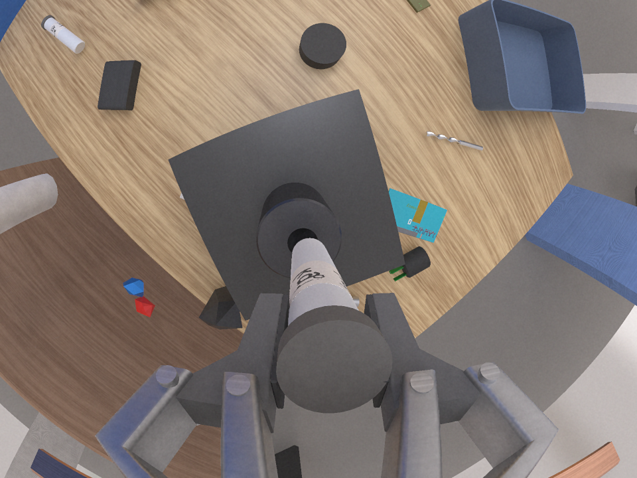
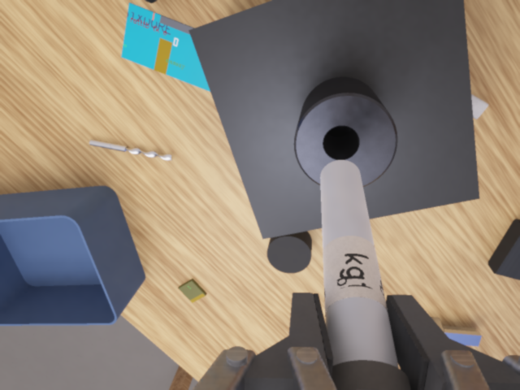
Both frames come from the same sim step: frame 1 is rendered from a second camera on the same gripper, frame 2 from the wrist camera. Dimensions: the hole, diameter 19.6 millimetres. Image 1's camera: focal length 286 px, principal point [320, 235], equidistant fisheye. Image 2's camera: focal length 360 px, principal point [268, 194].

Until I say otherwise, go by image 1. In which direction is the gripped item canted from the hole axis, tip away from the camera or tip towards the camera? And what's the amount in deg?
away, 12°
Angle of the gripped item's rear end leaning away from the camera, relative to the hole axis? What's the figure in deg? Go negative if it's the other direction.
-12
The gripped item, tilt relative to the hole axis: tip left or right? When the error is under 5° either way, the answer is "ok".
ok
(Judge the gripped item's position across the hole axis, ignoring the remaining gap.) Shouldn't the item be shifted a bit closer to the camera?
No
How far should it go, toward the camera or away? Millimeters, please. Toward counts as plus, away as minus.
-5.3 mm
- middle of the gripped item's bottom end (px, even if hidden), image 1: [309, 255]
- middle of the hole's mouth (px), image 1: [302, 242]
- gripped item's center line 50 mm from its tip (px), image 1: [316, 285]
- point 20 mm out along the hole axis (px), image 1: [305, 255]
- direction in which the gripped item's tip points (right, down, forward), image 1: [-0.08, -0.15, 0.99]
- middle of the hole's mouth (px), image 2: [341, 143]
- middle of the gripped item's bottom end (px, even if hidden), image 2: [340, 175]
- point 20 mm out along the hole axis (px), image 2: [342, 155]
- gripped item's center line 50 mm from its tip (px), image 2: [349, 253]
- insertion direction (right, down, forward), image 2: [0.14, -0.43, 0.89]
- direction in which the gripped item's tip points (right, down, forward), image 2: [0.10, -0.60, 0.80]
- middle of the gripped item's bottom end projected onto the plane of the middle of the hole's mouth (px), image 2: [337, 153]
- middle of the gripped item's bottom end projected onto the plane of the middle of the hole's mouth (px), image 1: [304, 234]
